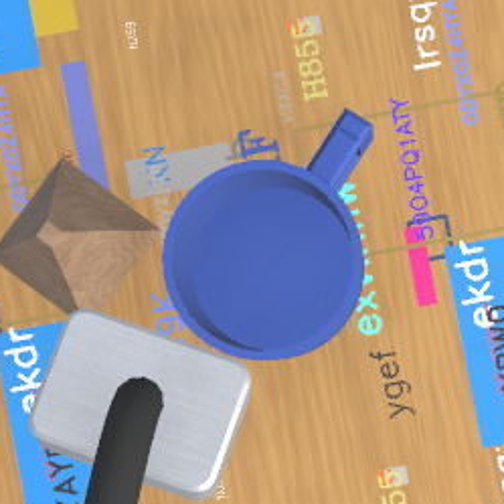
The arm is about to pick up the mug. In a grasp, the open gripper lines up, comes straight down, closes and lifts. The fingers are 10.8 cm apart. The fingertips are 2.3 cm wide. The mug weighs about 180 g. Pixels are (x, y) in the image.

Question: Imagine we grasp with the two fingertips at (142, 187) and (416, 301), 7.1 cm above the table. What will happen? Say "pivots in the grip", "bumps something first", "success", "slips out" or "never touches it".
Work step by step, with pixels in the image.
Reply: Way in: clear.
The fingers overlap it by 1.0 cm from their tips.
Width at the pads: 7.2 cm
Once gripped, the pads press on it head-on.
Weight: about 180 g
Center of mass: (278, 252), 0.3 cm horizontally from the middle of where it's gripped
The pads can hold that.
Answer: success
